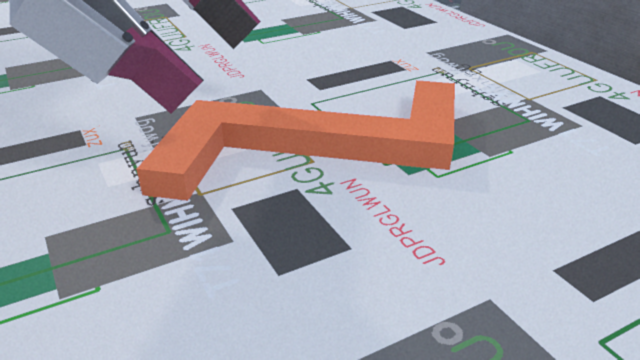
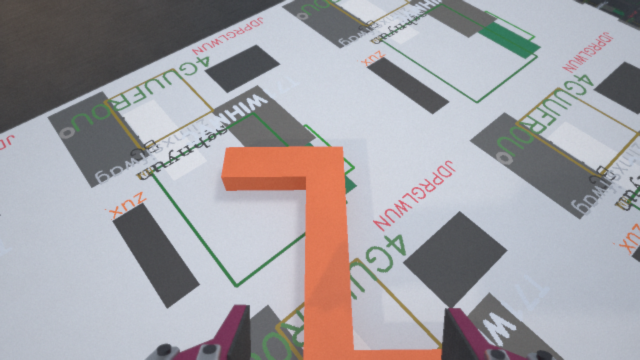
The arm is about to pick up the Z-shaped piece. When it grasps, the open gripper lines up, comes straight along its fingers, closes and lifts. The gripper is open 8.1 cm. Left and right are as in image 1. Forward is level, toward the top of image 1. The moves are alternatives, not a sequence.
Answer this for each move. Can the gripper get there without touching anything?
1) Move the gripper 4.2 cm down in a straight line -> No.
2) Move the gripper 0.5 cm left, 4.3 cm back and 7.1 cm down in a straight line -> No.
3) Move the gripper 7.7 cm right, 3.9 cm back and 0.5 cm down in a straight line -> Yes.
